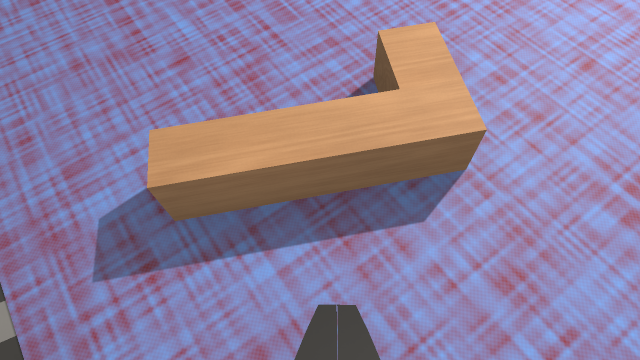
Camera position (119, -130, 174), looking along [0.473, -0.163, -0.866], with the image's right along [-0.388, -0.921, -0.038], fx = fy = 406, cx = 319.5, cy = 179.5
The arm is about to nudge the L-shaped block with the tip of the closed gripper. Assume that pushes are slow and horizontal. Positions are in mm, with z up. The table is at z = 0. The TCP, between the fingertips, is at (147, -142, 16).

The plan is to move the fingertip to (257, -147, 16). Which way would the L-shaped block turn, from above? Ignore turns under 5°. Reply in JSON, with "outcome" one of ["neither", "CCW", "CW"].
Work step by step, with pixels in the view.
The push goes from (337, 320) to (257, 107).
In the view, it goes mostly up.
The center of mass is at (339, 133).
The push's line passes left of the center of mass.
Pushing up, left of the center of mass, turns it clockwise.
Answer: {"outcome": "CW"}
